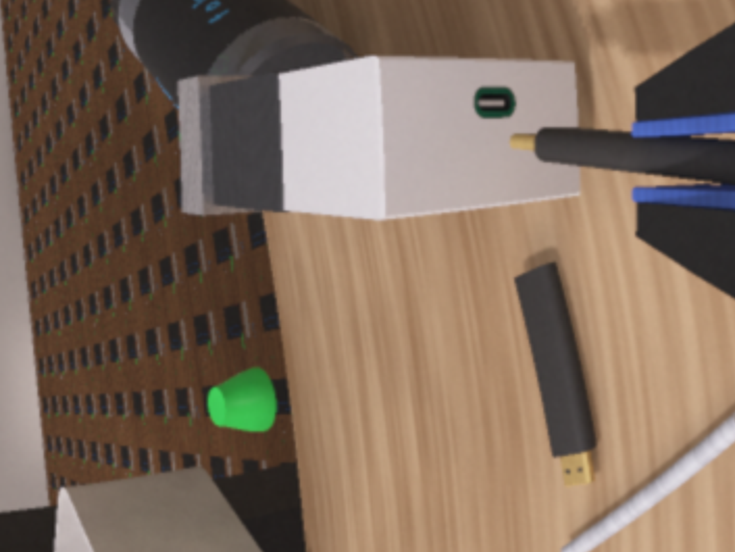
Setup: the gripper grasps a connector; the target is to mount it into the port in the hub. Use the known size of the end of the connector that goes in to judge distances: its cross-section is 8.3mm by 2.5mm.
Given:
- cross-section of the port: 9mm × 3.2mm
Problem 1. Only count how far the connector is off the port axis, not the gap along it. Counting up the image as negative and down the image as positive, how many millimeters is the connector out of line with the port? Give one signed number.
+7 mm
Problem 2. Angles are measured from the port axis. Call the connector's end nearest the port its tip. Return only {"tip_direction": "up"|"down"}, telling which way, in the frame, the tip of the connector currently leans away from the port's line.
{"tip_direction": "up"}
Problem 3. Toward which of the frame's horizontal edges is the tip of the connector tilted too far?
Toward the top edge
